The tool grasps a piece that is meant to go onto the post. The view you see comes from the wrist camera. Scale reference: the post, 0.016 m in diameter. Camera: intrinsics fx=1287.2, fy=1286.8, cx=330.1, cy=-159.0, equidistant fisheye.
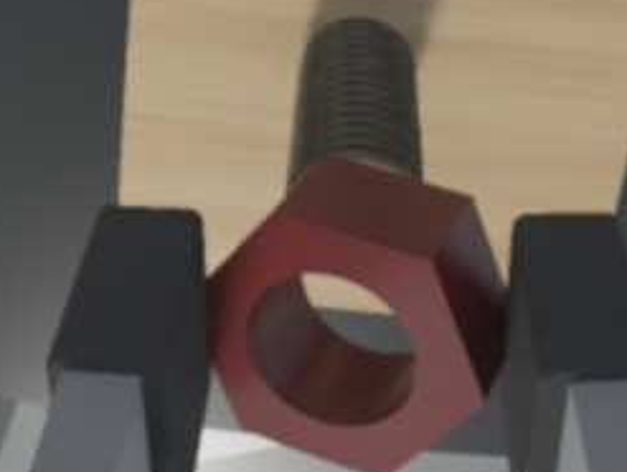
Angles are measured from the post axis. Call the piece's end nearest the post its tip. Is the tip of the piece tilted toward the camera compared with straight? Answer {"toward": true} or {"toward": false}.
{"toward": false}
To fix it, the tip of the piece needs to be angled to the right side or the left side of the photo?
It needs to be angled to the left side.
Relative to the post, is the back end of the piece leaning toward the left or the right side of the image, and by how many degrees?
Toward the left side, 20 degrees
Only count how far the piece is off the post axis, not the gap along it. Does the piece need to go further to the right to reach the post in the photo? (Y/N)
N
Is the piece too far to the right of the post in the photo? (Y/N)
Y
